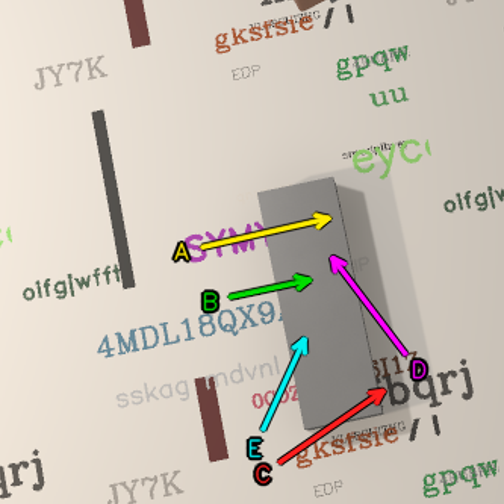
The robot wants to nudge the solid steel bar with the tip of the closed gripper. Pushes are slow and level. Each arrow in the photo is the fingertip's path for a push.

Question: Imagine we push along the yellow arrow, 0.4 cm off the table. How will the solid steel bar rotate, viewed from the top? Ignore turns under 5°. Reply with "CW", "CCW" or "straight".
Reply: CW
